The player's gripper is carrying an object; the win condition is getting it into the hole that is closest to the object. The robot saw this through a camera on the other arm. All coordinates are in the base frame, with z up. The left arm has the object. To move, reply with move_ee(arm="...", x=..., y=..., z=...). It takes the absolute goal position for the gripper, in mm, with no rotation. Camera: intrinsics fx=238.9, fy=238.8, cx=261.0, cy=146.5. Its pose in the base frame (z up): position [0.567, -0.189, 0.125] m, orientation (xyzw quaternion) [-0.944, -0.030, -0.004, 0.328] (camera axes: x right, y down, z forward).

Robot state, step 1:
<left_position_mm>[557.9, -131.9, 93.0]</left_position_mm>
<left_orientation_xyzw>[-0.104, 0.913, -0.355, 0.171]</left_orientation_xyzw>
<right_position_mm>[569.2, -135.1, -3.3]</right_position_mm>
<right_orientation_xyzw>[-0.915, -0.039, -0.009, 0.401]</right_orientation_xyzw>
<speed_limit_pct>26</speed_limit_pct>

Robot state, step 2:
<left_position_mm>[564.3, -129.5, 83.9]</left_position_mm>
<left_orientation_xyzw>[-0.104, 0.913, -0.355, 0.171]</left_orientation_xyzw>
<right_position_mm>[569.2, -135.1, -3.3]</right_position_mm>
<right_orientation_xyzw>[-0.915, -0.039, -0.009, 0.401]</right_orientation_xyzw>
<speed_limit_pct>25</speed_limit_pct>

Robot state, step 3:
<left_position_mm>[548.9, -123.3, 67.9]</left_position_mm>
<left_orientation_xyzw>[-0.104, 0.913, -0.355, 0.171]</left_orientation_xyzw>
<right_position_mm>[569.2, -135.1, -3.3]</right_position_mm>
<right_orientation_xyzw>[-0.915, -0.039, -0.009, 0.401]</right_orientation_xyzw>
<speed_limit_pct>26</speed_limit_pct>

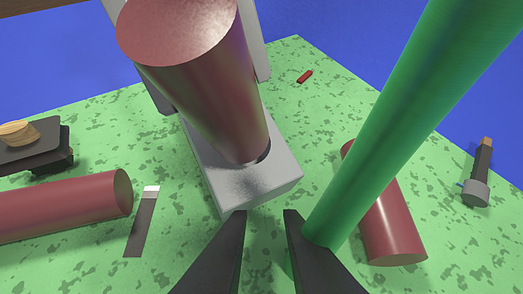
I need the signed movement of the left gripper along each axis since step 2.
[-15.4, 6.2, -16.0]
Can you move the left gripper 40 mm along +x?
move_ee(arm="left", x=588.9, y=-123.3, z=67.9)
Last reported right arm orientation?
[-0.915, -0.039, -0.009, 0.401]
